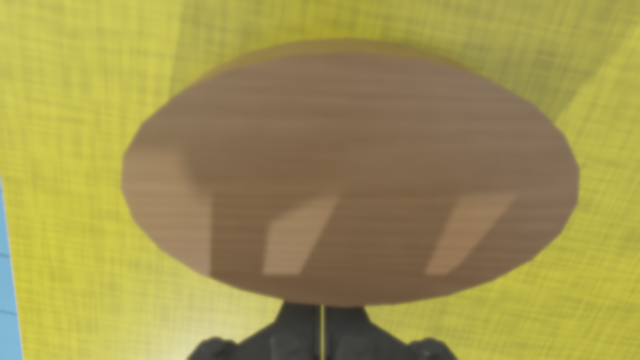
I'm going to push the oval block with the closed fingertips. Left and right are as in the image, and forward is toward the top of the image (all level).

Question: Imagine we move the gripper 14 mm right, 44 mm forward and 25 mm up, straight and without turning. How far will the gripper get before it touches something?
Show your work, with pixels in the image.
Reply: Path of the gripper's tip: (322, 319) to (413, 209)
Height above the table: 9 mm to 34 mm
After 7 mm, a finger hits the oval block at (348, 306).
Answer: About 7 mm
